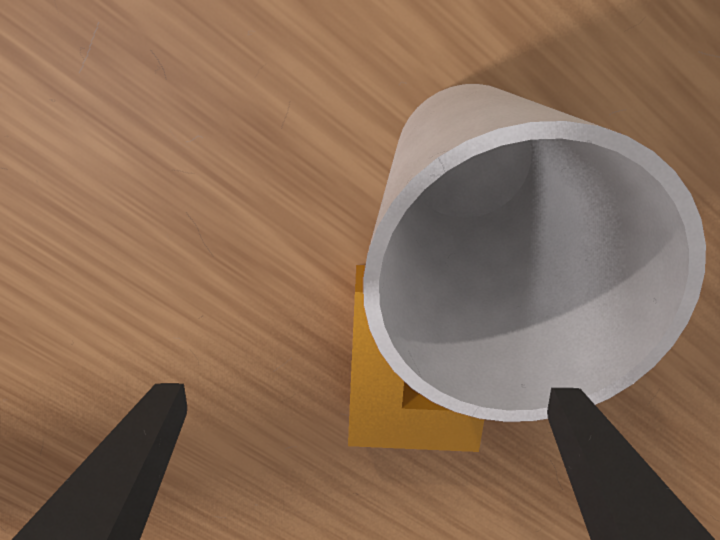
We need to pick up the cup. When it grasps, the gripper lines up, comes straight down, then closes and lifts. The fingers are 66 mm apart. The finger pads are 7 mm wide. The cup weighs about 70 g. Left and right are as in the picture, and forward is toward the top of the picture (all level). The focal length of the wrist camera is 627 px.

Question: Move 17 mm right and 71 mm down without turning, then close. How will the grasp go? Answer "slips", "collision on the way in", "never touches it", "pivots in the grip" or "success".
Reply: success

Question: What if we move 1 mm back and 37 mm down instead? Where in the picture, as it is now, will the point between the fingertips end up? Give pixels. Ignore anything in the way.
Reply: [367, 302]

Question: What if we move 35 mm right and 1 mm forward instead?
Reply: [558, 396]

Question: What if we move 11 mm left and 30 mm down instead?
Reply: [318, 314]

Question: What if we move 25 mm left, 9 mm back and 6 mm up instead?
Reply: [225, 459]

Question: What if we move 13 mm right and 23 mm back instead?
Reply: [433, 493]

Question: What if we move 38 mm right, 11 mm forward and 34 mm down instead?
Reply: [537, 262]

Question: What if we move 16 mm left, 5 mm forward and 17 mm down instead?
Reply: [288, 324]
